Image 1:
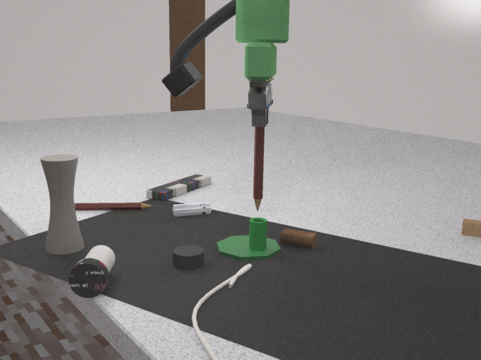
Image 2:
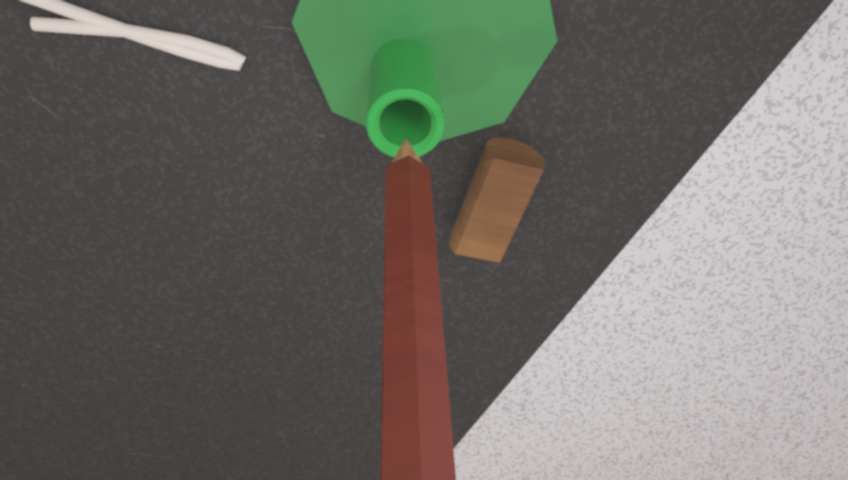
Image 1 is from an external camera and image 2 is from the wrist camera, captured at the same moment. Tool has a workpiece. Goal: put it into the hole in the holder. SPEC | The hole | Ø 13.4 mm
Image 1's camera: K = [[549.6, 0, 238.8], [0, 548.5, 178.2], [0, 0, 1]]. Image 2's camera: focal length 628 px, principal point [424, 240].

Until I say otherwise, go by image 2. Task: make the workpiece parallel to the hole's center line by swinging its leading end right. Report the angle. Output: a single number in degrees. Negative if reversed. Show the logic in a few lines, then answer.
Leading end at [406, 142]
50 mm back along its center line: [410, 286]
If it were straight, that would be at [411, 285]
The difference has a component of 0.4 px left
At about 5.74 px/mm, that's 0.4 / 5.74 = 0.1 mm
Its tail end leans asin(0.1 / 50) = 0° that way
Answer: 0

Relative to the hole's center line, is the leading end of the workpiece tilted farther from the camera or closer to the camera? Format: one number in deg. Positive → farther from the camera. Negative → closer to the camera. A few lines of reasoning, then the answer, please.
Leading end at [406, 142]
50 mm back along its center line: [410, 286]
If it were straight, that would be at [411, 285]
The difference has a component of 0.7 px farther from the camera
At about 4.24 px/mm, that's 0.7 / 4.24 = 0.2 mm
Its tail end leans asin(0.2 / 50) = 0° that way
Answer: 0

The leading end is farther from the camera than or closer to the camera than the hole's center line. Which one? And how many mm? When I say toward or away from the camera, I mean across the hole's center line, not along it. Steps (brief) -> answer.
Image 2: leading end at [406, 142], hole at [405, 125]
Image 1: leading end at [257, 211], hole at [258, 219]
Let g be the gap along the axis, d the offset away from image 2's camera, and s the offset to the right in image 2
s ≈ 0.0 mm
In image 2 it looks 3.8 mm out along the axis: 0.47 g + 0.88 d = 3.8
In image 1 it looks 9.8 mm out along the axis: 0.95 g - 0.03 d + 0.3 s = 9.8
Solving: g = 10.3 mm, d = -1.2 mm
Answer: 1.2 mm closer
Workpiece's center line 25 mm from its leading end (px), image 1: [258, 189]
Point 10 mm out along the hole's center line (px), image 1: [258, 211]
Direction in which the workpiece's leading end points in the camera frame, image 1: [-0.02, 0.97, 0.23]
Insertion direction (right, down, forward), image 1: [-0.01, 0.97, 0.23]
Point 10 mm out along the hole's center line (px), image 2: [406, 145]
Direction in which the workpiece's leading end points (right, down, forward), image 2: [-0.04, -0.62, 0.78]
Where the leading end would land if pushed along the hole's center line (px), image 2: [405, 121]
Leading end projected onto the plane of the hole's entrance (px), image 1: [257, 219]
